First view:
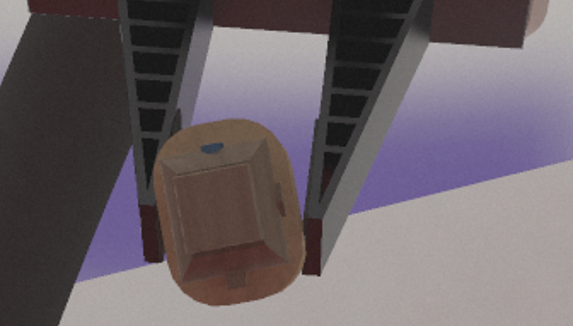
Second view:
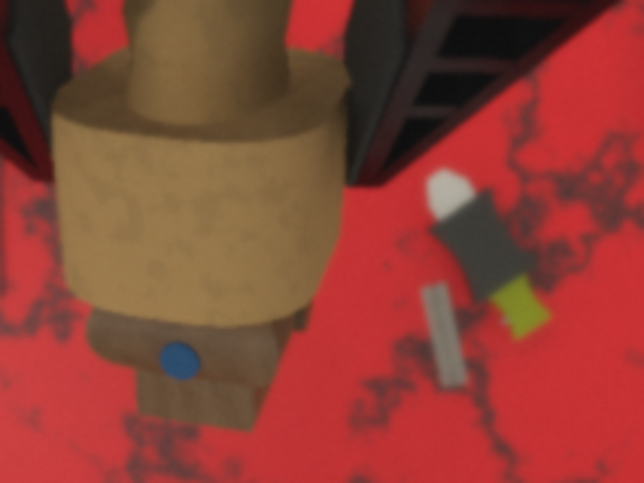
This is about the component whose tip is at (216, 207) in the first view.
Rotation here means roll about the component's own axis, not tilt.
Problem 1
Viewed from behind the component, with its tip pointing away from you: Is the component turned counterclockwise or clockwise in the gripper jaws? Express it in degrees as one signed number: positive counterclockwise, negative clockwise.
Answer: -15

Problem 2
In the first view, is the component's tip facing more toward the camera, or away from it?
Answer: Toward

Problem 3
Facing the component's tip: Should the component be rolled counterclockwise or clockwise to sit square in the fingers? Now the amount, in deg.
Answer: Clockwise, 15°
